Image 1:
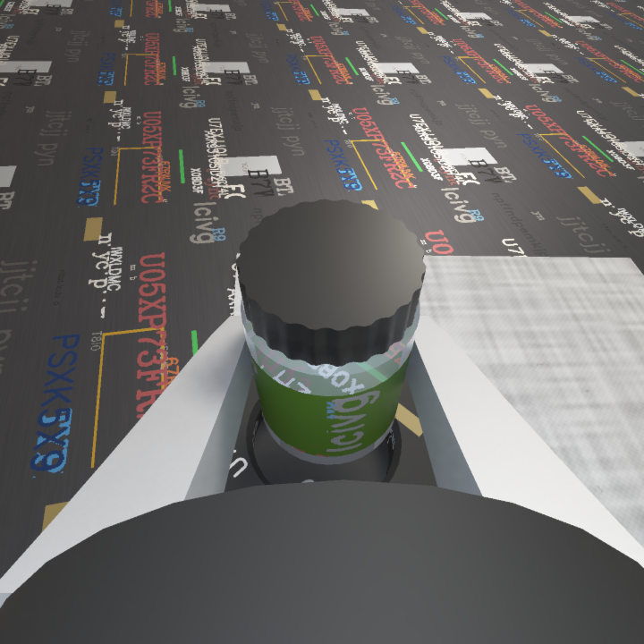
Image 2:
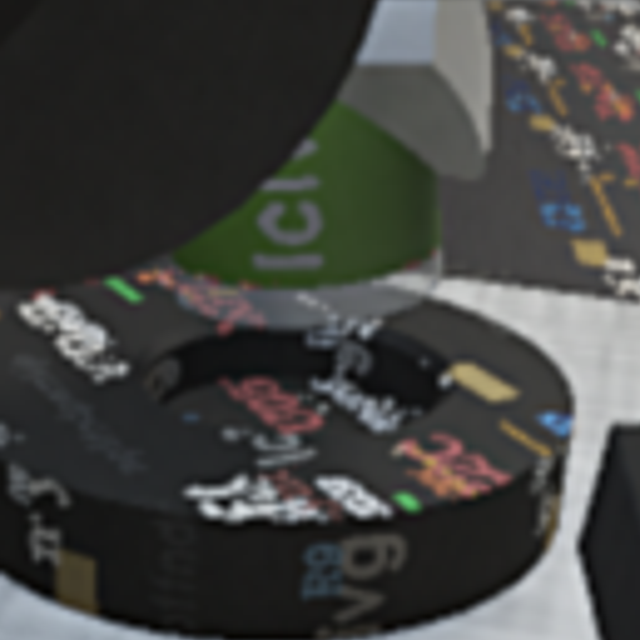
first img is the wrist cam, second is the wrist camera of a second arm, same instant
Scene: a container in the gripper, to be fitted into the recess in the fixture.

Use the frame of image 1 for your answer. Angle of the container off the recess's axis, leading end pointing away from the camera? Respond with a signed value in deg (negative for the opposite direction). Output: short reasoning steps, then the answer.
Leading end at (328, 402)
50 mm back along its center line: (330, 296)
If it were straight, that would be at (349, 291)
The difference has a component of 7.0 px nearer to the camera
At about 3.04 px/mm, that's 7.0 / 3.04 = 2.3 mm
Its rear end leans asin(2.3 / 50) = 3° that way, so its leading end points further from the camera
=> 3

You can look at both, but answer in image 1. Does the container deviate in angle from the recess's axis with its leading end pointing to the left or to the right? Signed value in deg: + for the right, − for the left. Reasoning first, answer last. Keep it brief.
Leading end at (328, 402)
50 mm back along its center line: (330, 296)
If it were straight, that would be at (349, 291)
The difference has a component of 18.1 px to the left
At about 4.27 px/mm, that's 18.1 / 4.27 = 4.2 mm
Its rear end leans asin(4.2 / 50) = 5° that way, so its leading end points to the right
=> 5

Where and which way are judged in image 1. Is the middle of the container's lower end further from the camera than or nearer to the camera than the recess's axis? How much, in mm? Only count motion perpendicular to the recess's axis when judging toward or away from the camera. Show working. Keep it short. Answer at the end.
Image 1: leading end at (328, 402), recess at (324, 433)
Image 2: leading end at (308, 291), recess at (295, 367)
Let g be the gap along the axis, d the offset away from image 1's camera, and s the offset to the right in image 1
s ≈ -0.5 mm
In image 1 it looks 9.4 mm out along the axis: 0.47 g + 0.88 d = 9.4
In image 2 it looks 12.1 mm out along the axis: 0.93 g + 0.33 d - 0.17 s = 12.1
Solving: g = 11.3 mm, d = 4.7 mm
=> 4.7 mm further
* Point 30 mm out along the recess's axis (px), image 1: (334, 382)
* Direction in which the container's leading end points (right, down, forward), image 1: [0.00, 0.63, 0.77]
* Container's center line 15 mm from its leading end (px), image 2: (302, 199)
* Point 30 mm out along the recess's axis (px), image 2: (302, 181)
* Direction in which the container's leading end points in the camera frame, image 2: [0.09, 0.87, 0.48]
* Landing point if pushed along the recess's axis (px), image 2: (305, 357)
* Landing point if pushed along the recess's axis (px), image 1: (325, 420)
